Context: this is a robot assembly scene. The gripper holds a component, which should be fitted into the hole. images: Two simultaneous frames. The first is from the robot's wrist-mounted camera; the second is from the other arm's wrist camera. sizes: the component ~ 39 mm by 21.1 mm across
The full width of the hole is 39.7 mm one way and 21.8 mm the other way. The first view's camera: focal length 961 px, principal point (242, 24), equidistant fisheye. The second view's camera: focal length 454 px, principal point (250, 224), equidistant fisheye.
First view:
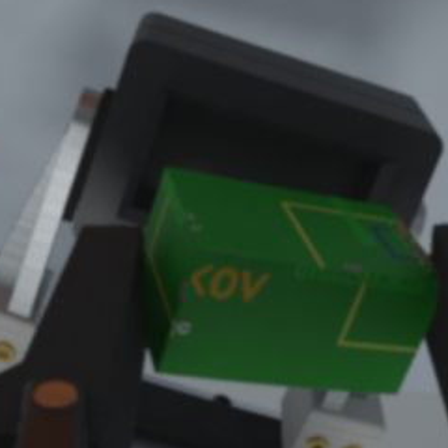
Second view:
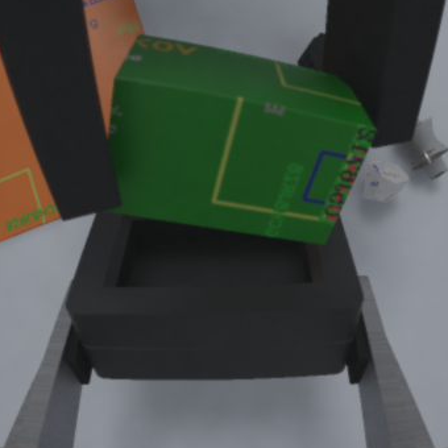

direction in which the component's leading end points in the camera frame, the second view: [-0.25, 0.75, 0.61]
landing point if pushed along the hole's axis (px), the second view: (220, 251)
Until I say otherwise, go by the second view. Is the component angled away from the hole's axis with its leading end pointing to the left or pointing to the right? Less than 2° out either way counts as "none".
left
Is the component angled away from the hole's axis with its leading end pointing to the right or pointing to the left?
left
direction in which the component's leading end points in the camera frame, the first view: [-0.25, -0.30, 0.92]
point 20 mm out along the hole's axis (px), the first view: (260, 239)
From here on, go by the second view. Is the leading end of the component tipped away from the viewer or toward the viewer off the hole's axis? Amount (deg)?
2° away
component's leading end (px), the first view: (261, 244)
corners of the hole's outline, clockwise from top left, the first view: (167, 99), (384, 168), (339, 274), (129, 211)
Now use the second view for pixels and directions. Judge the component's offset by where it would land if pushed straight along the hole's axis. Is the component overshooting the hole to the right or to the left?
right
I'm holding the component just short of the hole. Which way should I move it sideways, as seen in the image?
Left.
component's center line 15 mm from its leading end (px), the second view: (235, 122)
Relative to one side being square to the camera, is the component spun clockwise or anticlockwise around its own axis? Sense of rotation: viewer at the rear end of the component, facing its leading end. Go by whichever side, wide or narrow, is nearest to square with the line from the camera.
anticlockwise
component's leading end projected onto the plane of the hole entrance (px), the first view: (258, 208)
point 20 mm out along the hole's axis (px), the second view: (208, 160)
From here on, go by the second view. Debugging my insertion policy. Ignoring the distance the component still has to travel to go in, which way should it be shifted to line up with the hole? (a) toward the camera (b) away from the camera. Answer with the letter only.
b
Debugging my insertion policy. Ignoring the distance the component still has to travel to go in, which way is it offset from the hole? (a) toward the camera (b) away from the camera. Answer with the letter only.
a
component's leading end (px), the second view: (216, 192)
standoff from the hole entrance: 15 mm
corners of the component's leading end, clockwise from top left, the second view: (123, 147), (306, 179), (324, 246), (102, 212)
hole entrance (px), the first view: (256, 191)
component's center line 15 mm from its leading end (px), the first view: (288, 294)
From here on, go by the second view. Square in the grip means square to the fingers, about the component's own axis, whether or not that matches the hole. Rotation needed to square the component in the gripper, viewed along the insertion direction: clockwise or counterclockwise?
Counterclockwise
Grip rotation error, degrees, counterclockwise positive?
-18°
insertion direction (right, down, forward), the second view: [0.00, 0.78, 0.63]
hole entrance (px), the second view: (213, 241)
